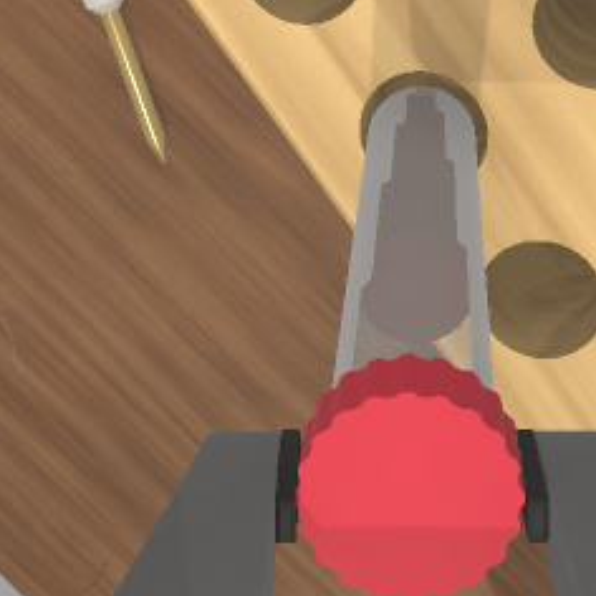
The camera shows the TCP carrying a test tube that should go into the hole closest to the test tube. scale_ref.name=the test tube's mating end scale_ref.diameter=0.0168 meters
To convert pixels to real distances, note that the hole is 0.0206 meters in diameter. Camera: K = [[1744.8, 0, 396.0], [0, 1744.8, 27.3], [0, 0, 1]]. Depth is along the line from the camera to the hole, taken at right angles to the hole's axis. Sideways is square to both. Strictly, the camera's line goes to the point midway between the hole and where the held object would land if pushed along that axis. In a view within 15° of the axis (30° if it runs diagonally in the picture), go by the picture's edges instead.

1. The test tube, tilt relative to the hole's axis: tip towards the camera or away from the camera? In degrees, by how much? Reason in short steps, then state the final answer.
Tip at (421, 136)
50 mm back along its center line: (418, 245)
If it were straight, that would be at (355, 267)
The difference has a component of 45.1 px towards the camera
At about 7.0 px/mm, that's 45.1 / 7.0 = 6.4 mm
Its back end leans asin(6.4 / 50) = 7° that way, so its tip points away from the camera
Answer: Away, 7 degrees
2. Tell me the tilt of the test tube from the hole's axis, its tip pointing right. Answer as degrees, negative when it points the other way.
-7
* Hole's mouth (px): (423, 133)
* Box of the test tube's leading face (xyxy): [373, 89, 469, 182]
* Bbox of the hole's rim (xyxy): [359, 71, 488, 193]
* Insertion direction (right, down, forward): [0.19, -0.28, 0.94]
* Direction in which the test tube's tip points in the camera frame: [0.02, -0.22, 0.98]
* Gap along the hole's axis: 1.5 mm
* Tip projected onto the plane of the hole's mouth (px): (423, 133)
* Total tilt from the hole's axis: 10 degrees
